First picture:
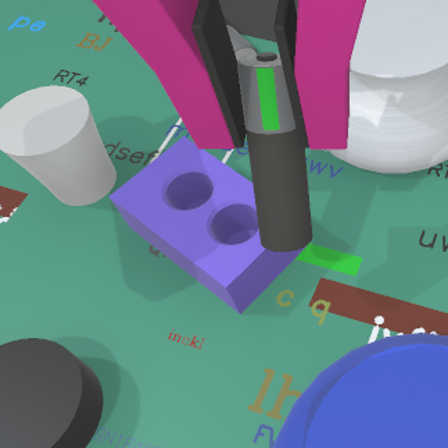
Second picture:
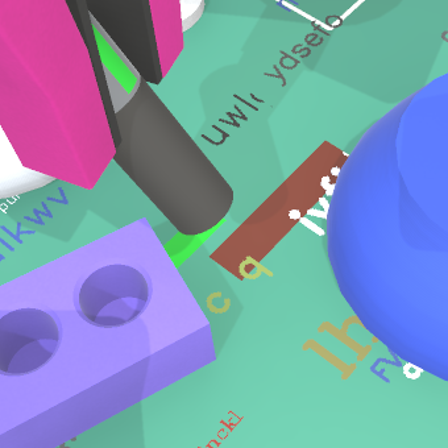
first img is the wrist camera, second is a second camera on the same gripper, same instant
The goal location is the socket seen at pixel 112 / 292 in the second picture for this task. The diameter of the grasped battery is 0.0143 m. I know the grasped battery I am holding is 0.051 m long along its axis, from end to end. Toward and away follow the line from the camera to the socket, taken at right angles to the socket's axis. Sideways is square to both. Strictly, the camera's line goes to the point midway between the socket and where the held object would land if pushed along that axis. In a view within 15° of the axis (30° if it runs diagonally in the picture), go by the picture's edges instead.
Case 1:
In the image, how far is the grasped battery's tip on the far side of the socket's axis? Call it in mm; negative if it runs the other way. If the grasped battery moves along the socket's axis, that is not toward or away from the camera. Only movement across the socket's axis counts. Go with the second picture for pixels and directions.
6.5

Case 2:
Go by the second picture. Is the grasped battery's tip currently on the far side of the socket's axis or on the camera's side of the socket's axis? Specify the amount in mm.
6.5 mm to the far side

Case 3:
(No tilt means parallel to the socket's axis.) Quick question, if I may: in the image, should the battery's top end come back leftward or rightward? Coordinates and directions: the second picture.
It should come back 23° rightward.

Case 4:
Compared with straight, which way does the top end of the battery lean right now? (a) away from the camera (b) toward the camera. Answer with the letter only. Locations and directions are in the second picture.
a

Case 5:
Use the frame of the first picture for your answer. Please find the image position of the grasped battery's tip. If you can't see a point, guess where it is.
x=286, y=240

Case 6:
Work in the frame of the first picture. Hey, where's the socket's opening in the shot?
x=234, y=221

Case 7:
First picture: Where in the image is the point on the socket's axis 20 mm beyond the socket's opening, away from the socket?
x=218, y=183

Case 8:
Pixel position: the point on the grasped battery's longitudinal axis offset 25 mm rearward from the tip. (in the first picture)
x=277, y=156

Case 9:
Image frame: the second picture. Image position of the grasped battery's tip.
x=205, y=209

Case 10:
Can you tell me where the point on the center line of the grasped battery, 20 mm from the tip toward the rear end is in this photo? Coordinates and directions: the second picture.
x=150, y=145

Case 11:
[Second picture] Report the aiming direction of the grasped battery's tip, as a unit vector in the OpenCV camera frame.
[0.46, 0.62, 0.63]

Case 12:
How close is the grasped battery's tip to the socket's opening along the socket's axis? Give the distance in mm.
12.6 mm

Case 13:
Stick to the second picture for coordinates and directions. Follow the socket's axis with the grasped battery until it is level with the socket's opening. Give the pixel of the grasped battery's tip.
x=210, y=240

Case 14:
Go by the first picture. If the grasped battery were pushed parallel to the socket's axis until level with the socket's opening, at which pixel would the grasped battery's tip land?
x=293, y=261
